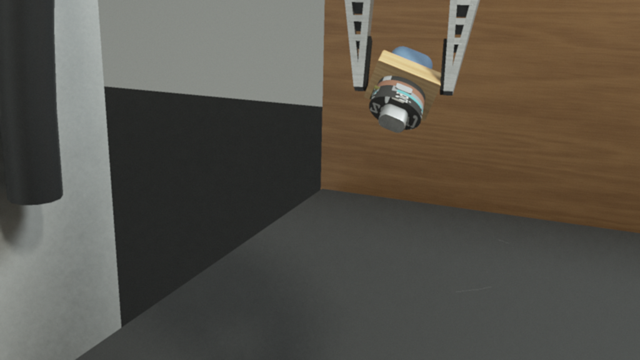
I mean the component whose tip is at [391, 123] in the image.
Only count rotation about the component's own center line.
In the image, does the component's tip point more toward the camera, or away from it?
toward

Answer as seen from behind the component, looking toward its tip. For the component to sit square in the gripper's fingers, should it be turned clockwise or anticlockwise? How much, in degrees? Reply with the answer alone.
clockwise, 20°

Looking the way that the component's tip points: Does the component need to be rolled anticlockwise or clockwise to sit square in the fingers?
clockwise
